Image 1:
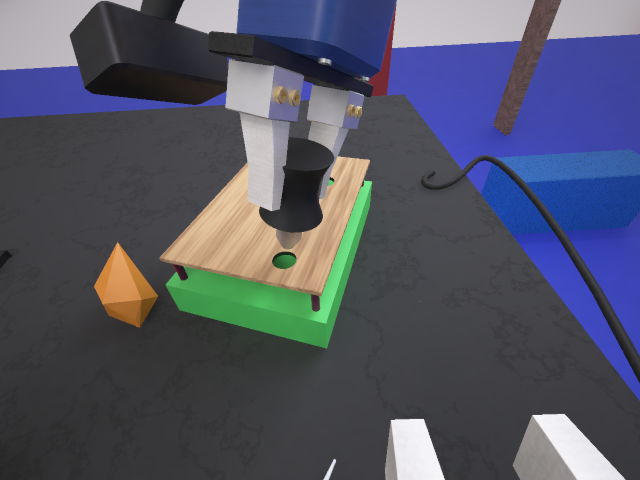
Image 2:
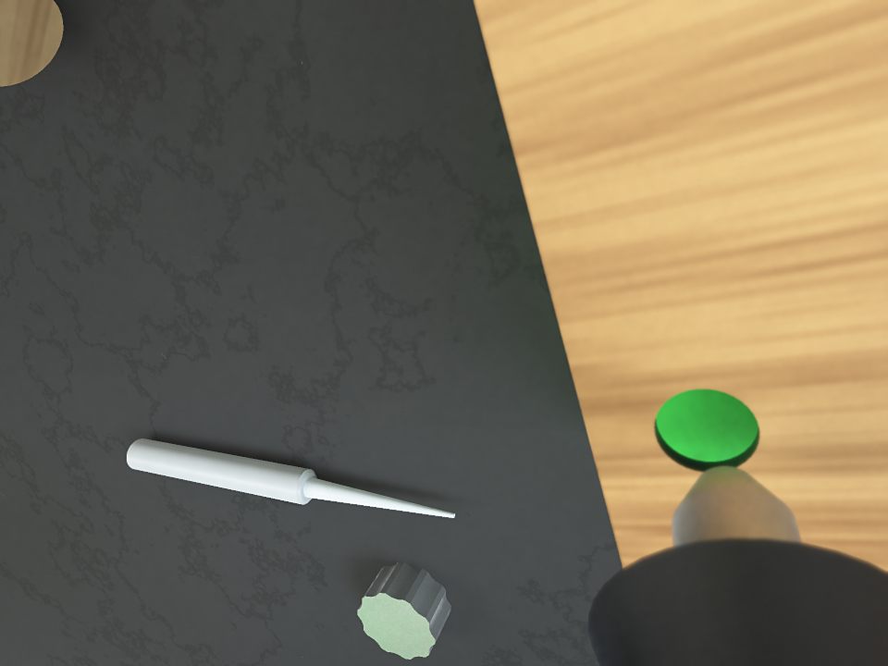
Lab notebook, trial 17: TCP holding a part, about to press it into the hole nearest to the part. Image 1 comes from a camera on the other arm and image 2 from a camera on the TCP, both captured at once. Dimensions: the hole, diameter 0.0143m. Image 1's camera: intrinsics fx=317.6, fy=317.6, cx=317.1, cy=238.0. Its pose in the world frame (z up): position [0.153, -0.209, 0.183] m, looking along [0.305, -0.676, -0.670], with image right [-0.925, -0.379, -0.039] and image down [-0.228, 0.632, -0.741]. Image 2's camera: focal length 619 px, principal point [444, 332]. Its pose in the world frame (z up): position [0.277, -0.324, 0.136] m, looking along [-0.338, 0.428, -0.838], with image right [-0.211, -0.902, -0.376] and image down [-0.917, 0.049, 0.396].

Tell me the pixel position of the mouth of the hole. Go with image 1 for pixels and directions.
[284, 259]
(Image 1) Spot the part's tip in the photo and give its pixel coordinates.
[287, 245]
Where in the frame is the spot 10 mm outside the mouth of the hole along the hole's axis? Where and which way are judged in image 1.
[282, 247]
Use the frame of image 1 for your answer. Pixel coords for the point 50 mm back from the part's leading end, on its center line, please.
[296, 164]
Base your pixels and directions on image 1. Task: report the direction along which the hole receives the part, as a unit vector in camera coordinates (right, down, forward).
[0.04, 0.74, 0.67]
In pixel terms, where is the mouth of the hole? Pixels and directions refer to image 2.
[705, 431]
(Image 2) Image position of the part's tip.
[725, 486]
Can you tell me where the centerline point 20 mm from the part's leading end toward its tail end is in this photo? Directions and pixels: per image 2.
[749, 623]
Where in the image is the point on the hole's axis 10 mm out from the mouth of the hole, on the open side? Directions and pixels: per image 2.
[703, 471]
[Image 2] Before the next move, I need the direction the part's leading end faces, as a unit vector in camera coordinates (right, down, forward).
[0.24, -0.53, 0.81]
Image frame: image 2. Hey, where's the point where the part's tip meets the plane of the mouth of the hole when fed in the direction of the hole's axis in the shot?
[725, 444]
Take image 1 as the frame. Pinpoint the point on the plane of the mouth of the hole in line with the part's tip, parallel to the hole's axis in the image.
[289, 257]
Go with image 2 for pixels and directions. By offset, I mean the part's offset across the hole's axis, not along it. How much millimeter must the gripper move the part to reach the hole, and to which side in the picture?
2.7 mm to the left
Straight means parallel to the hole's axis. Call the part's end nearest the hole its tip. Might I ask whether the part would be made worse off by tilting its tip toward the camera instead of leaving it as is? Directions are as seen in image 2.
Yes
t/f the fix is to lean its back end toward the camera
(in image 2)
true
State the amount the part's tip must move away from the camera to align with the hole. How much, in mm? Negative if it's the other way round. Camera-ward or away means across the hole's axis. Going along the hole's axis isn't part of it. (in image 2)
-1.8
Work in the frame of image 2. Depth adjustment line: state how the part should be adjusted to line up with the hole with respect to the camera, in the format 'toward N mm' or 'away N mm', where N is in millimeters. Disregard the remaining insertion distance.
toward 1.8 mm
